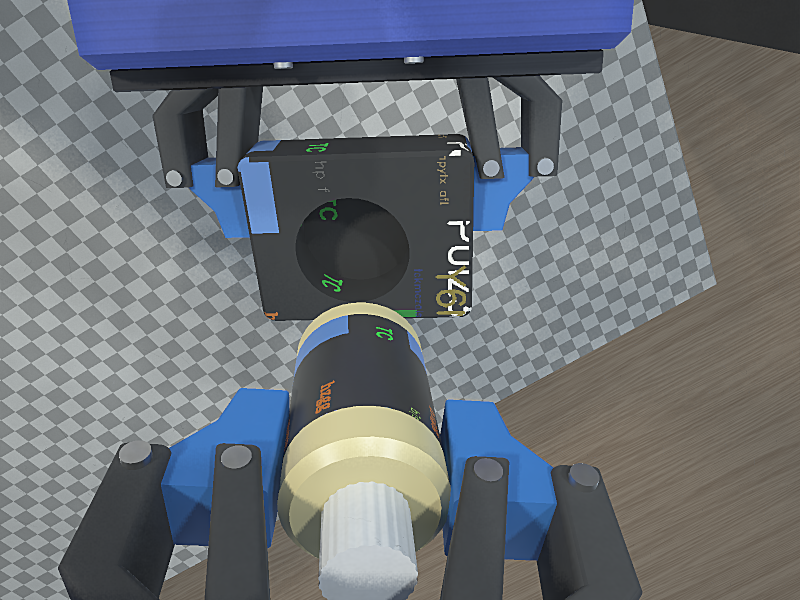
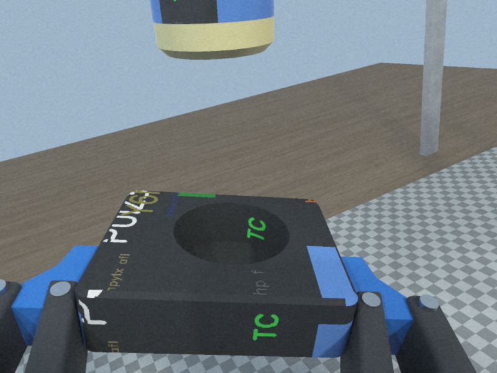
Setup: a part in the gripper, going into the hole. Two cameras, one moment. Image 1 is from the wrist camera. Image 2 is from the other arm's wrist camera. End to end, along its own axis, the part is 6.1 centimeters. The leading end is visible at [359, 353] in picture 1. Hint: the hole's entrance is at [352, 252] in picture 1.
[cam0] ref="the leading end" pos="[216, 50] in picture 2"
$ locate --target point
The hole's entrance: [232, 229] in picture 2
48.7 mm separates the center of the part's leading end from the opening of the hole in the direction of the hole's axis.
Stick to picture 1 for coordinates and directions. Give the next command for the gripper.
Tilt the part's tail end 6° to the left and 4° further from the camera, pivoting on its leading end. Move the part 6.8 mm to the left. Then guide it straight in.
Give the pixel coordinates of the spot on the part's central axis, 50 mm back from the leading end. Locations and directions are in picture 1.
[366, 522]
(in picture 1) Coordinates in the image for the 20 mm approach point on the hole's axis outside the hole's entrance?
[344, 284]
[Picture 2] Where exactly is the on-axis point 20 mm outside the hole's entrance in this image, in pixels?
[236, 166]
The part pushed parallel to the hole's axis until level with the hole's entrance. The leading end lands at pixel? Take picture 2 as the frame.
[210, 224]
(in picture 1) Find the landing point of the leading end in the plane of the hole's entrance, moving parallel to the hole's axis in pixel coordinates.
[374, 259]
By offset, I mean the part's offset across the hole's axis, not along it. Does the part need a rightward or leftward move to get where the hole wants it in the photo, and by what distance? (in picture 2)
Rightward, 6.4 mm
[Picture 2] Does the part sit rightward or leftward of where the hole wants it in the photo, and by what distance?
Leftward, 6.4 mm
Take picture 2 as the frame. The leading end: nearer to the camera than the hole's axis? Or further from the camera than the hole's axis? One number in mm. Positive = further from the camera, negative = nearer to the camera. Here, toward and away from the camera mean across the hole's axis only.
2.6
